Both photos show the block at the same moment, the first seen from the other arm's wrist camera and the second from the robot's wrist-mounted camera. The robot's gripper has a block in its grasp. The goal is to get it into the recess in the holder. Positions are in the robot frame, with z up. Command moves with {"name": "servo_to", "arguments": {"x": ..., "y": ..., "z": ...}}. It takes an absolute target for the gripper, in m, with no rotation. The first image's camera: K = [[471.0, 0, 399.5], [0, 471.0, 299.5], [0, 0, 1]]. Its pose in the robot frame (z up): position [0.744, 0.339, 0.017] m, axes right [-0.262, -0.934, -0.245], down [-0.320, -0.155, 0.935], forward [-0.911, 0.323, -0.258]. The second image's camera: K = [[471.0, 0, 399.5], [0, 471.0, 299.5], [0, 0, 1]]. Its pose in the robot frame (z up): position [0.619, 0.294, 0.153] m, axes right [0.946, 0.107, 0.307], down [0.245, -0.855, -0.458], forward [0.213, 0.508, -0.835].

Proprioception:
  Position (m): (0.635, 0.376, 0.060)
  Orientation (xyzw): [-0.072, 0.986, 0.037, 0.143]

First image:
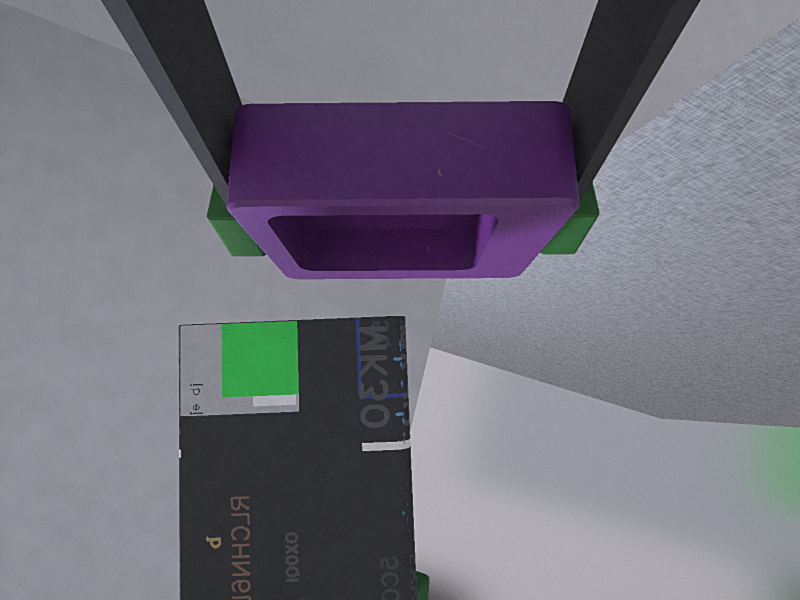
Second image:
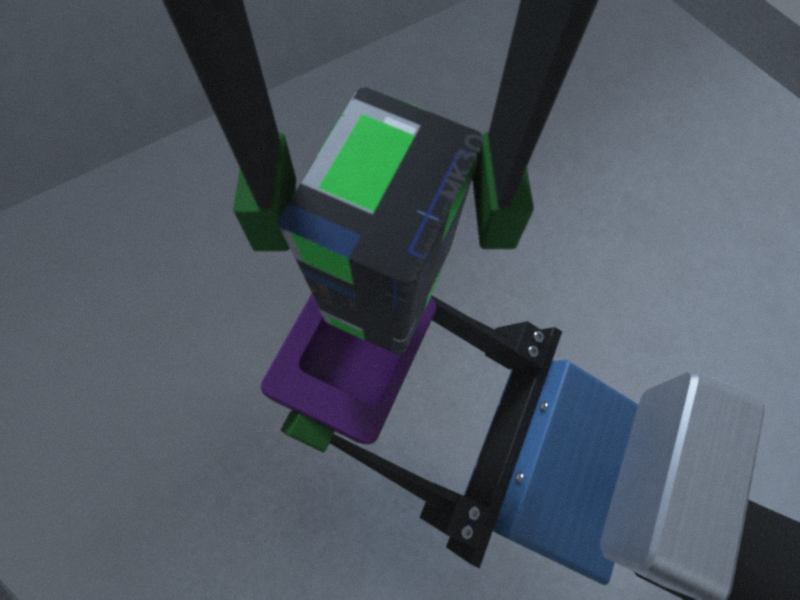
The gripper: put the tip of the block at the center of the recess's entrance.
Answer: {"name": "servo_to", "arguments": {"x": 0.632, "y": 0.364, "z": 0.039}}
